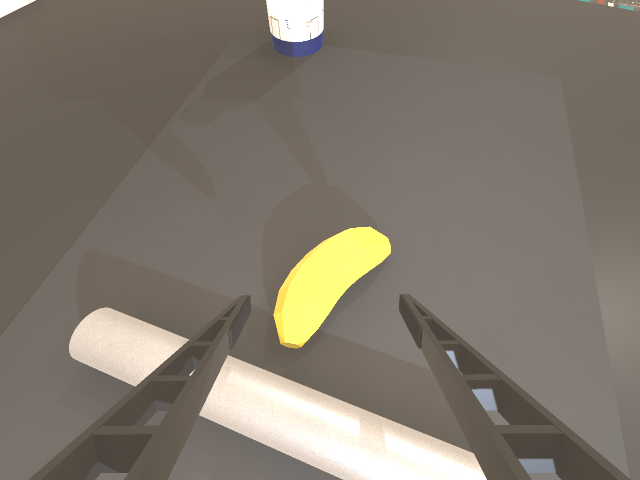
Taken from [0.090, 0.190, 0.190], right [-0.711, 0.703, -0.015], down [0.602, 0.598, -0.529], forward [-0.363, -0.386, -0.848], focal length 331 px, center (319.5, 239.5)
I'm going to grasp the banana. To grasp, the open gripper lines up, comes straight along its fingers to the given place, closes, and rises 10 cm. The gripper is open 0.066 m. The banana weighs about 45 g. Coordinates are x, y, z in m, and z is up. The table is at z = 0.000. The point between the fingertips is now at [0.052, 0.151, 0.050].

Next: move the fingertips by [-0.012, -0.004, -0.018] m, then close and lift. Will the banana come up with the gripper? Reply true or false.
false

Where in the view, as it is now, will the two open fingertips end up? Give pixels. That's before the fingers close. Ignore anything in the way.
[271, 294] and [400, 293]

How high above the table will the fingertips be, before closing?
0.032 m

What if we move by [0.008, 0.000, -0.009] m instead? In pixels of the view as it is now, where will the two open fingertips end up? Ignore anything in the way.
[240, 322] and [384, 321]

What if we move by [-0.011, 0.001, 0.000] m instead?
[270, 287] and [415, 286]

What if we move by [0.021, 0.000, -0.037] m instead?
[233, 356] and [360, 355]
